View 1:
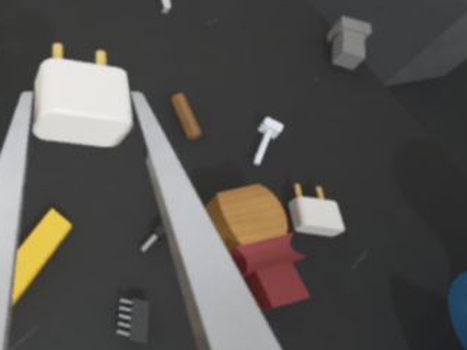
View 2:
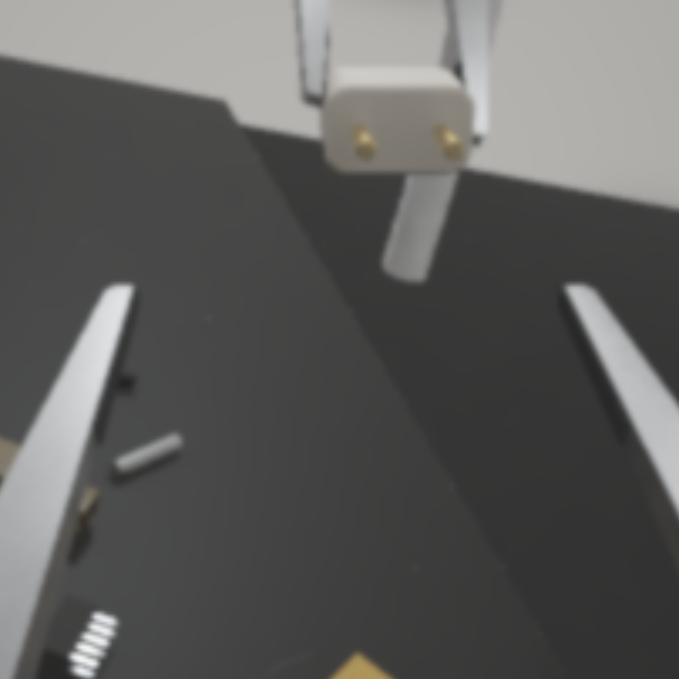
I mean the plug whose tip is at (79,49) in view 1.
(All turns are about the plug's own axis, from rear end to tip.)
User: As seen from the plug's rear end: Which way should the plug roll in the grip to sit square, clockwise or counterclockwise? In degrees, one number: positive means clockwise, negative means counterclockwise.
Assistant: -14
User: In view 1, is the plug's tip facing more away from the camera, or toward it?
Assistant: Away
